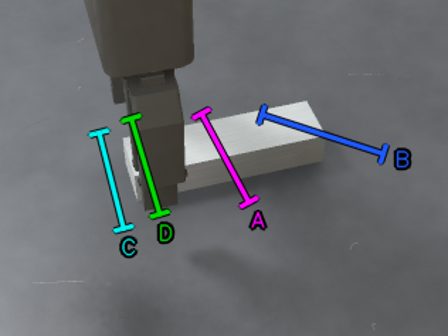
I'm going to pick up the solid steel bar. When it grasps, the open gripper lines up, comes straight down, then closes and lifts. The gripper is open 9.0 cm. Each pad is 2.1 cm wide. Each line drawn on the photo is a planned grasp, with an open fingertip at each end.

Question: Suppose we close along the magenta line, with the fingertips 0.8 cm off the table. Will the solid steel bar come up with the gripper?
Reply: Yes.
